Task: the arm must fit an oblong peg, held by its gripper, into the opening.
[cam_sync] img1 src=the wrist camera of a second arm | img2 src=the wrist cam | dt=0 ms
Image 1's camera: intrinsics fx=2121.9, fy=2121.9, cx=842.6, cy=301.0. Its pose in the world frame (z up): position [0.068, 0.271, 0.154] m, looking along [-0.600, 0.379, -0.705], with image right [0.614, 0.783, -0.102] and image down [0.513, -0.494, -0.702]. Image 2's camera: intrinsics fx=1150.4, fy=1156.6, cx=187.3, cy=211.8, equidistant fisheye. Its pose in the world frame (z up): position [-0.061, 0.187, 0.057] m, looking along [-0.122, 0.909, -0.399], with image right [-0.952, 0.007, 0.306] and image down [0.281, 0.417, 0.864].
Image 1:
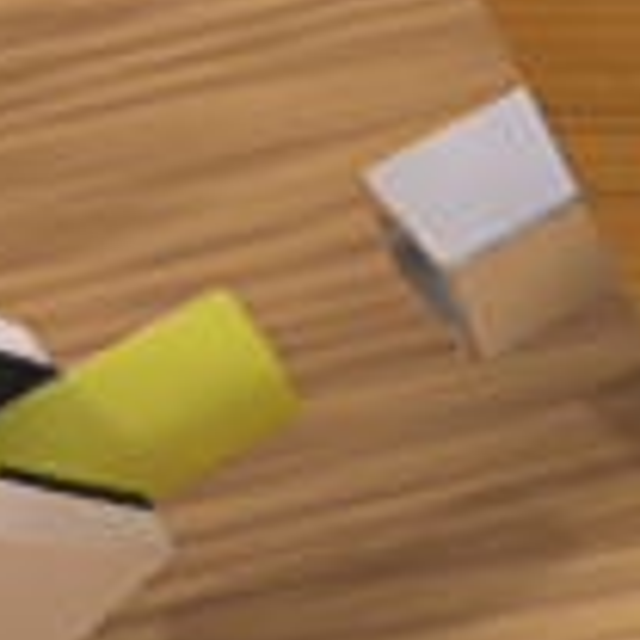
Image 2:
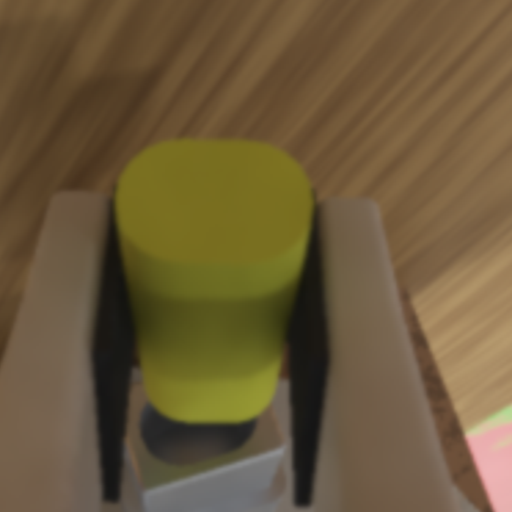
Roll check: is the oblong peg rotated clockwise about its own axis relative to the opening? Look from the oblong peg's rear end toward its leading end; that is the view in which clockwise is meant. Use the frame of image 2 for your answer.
yes
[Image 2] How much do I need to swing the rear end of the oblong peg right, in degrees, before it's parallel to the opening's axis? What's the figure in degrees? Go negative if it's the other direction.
1
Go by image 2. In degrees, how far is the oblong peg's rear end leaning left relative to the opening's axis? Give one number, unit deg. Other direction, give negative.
1
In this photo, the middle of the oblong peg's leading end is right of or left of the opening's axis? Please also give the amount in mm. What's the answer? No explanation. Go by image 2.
0.8 mm right
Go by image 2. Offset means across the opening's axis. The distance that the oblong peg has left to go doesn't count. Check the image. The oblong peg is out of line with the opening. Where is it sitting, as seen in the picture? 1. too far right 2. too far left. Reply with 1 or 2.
1
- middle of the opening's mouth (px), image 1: (417, 270)
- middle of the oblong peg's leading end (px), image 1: (258, 350)
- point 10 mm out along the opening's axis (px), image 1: (318, 324)
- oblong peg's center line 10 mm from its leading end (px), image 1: (155, 409)
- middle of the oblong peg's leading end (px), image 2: (210, 377)
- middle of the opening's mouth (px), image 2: (198, 419)
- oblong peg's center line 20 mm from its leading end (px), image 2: (211, 309)
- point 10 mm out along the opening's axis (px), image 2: (200, 395)
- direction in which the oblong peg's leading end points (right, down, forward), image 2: [0.01, 0.42, 0.91]
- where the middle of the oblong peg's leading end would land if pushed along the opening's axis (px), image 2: (205, 417)
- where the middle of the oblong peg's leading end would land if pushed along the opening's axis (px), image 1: (412, 265)
